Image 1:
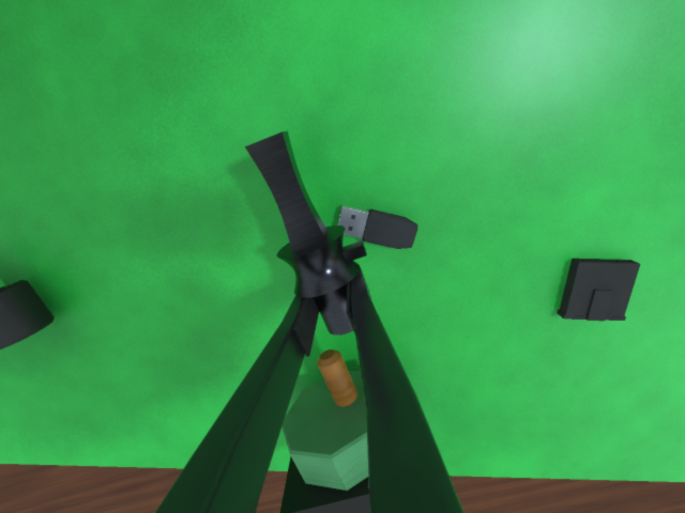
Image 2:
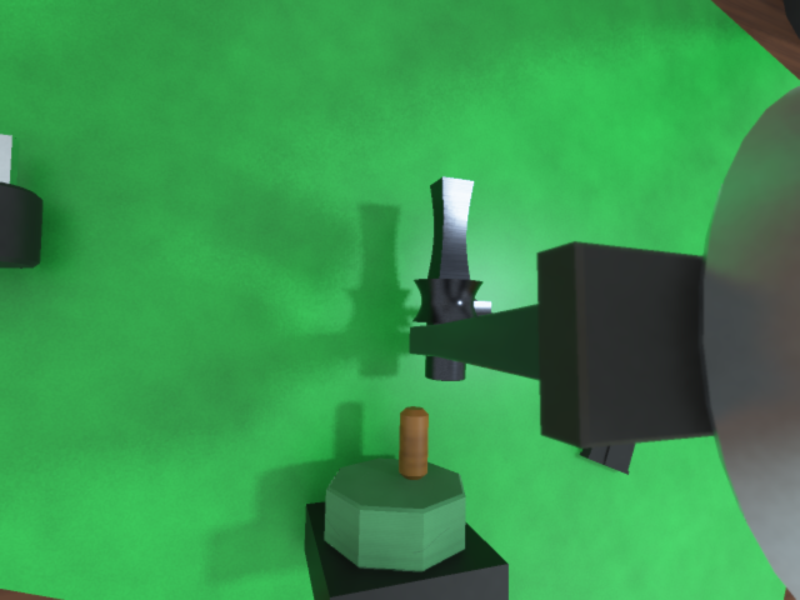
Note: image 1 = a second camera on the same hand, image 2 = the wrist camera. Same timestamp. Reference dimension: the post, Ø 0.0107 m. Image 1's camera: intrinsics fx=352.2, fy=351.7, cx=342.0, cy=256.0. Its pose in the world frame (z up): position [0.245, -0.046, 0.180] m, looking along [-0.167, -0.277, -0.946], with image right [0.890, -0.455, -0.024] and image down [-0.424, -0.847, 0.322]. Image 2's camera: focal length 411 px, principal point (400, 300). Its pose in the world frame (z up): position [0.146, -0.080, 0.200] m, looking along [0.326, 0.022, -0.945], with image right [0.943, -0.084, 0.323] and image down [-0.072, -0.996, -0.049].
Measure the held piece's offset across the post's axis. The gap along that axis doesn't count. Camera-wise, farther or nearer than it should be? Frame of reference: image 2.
Farther

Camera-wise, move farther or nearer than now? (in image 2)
Nearer

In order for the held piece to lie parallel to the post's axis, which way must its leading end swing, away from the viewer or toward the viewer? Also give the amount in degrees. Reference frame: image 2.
2 degrees toward
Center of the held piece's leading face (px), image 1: (346, 323)
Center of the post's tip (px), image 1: (327, 354)
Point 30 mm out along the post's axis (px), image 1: (299, 292)
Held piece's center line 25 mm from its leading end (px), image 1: (322, 269)
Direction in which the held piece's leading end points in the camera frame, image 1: [0.35, 0.88, 0.33]
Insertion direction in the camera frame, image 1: [0.35, 0.89, 0.29]
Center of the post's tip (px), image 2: (414, 408)
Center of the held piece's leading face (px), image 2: (445, 377)
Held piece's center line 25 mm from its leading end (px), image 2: (447, 312)
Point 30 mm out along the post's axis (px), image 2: (416, 327)
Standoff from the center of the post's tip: 0.0109 m
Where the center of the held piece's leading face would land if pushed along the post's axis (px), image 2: (444, 406)
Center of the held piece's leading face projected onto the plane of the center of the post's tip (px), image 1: (355, 345)

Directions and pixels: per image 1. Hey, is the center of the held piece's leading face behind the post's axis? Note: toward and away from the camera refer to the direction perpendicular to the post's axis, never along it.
No
